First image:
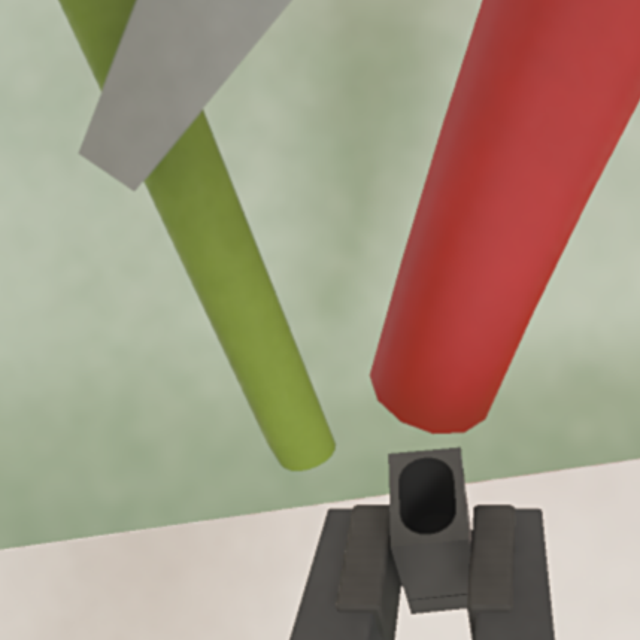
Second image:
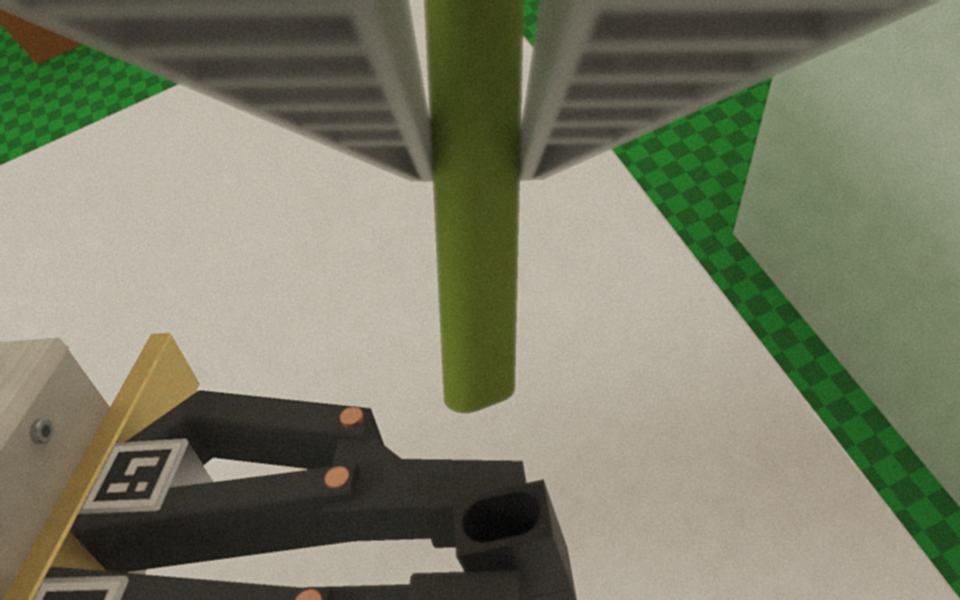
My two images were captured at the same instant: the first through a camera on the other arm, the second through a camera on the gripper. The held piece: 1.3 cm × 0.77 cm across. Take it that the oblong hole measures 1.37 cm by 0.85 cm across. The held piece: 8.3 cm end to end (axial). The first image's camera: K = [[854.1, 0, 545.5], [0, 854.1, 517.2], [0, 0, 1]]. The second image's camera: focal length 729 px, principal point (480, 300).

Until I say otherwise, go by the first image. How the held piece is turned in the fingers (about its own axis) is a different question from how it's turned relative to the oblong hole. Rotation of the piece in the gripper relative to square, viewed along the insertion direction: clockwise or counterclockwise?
Counterclockwise

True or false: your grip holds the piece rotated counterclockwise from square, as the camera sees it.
True

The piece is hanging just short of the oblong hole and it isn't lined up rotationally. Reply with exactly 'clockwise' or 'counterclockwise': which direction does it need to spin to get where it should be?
clockwise

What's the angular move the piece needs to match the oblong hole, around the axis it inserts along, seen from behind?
26 degrees clockwise

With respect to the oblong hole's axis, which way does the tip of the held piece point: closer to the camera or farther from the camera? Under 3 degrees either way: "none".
Closer

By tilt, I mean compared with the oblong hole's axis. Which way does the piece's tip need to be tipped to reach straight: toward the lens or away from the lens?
Away from the lens, by 16°.

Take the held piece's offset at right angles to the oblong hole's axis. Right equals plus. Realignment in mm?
14.7 mm

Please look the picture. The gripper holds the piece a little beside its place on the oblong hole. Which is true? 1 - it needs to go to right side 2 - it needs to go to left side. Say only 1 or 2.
1

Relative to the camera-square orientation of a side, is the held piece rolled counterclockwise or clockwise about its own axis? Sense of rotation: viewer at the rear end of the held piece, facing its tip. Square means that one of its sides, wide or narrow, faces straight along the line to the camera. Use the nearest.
Counterclockwise

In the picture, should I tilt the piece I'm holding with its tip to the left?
Yes

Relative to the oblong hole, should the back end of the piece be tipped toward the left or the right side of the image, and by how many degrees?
Toward the right side, 3 degrees

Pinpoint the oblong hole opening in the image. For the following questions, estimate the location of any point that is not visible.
(427, 495)

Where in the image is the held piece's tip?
(300, 441)

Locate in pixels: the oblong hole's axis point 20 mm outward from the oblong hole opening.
(410, 412)

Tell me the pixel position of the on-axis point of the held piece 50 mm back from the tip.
(122, 30)

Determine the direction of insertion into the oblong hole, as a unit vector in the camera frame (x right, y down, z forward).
[-0.01, 0.51, 0.86]

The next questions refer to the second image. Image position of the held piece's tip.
(479, 393)

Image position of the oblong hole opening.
(501, 516)

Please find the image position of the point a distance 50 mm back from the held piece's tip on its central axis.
(475, 109)

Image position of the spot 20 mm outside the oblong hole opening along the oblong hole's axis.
(469, 445)

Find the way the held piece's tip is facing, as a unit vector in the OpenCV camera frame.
[0.01, 0.83, 0.56]

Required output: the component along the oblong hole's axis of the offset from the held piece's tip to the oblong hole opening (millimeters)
14.3 mm

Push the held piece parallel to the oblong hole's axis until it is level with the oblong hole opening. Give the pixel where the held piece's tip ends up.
(499, 443)

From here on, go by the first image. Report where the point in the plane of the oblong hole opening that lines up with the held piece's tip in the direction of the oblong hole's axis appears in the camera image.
(323, 498)

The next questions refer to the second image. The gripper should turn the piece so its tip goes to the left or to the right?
So the tip goes to the right.
